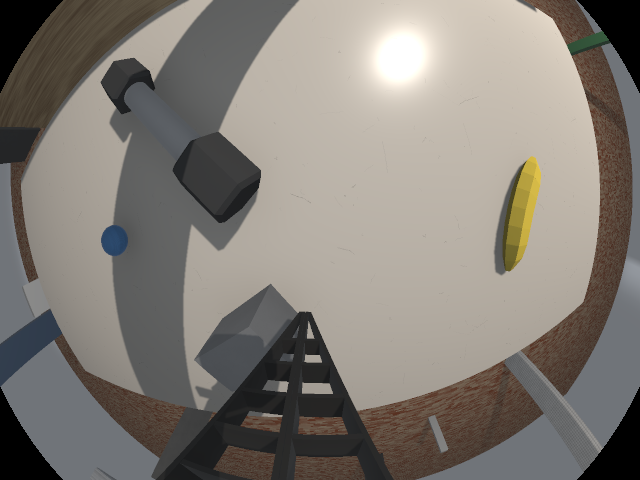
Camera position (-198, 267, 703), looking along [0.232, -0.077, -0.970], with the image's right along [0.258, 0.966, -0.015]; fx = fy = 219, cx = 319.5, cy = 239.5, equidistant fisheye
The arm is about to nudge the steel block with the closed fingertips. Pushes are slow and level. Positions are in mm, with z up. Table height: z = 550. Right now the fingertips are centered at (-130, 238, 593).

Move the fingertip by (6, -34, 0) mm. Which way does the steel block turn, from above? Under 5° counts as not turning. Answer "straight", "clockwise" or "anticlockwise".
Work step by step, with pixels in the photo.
The push goes from (305, 315) to (257, 331).
In the photo, it goes mostly left.
The center of mass is at (250, 338). Projected to the push's height, it's at (244, 351).
The push's line passes above the center of mass.
Pushing left, above the center of mass, turns it counterclockwise.
Answer: anticlockwise
